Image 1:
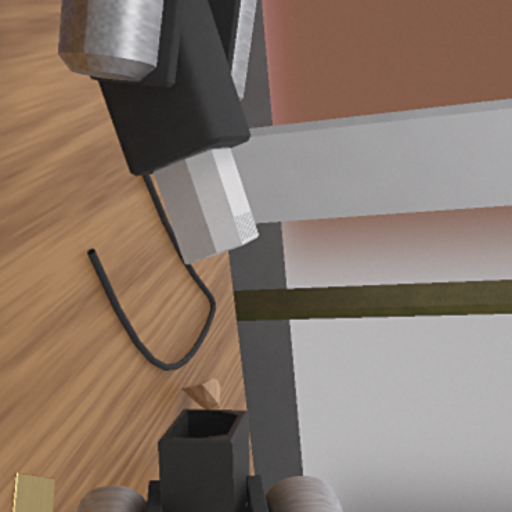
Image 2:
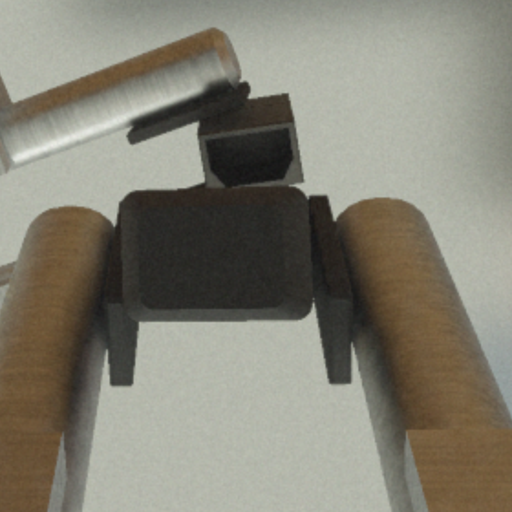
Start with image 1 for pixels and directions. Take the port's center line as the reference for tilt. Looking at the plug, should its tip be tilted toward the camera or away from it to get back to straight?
away
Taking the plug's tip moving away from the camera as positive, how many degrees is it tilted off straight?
-3°
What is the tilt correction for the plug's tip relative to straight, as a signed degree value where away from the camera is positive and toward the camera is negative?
+3°
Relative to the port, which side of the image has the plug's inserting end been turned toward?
Right
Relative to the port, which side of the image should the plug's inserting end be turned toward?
Left
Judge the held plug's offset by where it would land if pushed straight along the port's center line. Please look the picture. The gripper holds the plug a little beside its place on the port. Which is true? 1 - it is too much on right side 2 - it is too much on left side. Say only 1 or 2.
1
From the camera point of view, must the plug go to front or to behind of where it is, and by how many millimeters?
To behind, 3 mm
